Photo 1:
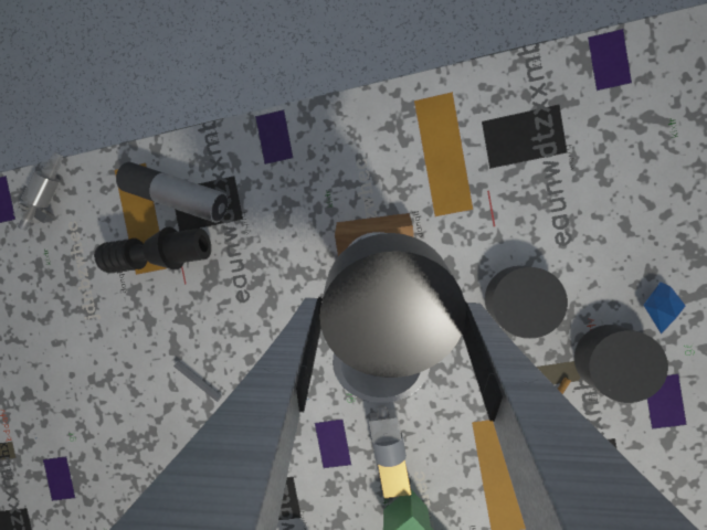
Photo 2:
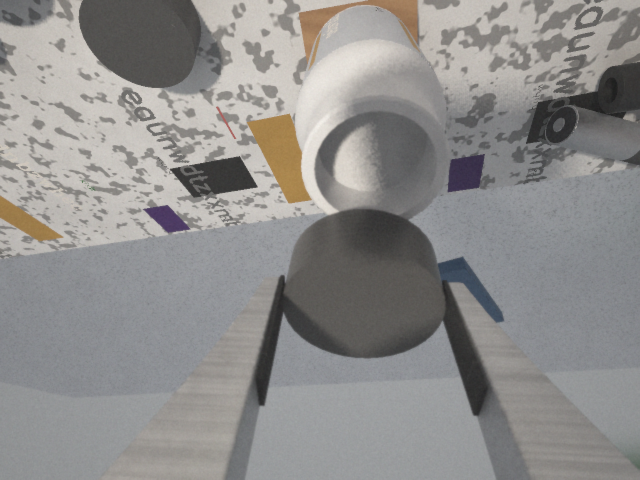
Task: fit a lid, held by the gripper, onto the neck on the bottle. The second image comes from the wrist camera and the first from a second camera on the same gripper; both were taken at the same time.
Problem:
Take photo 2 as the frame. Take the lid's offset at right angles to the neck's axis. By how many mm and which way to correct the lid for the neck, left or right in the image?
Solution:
5 mm right
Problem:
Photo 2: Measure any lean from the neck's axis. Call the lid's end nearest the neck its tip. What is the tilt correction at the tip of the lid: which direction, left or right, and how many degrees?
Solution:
Left, 2°
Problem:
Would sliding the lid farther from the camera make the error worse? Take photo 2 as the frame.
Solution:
Yes
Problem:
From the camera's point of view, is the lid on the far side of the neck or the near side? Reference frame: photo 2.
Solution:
The far side
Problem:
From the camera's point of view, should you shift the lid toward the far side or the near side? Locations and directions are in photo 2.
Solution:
The near side
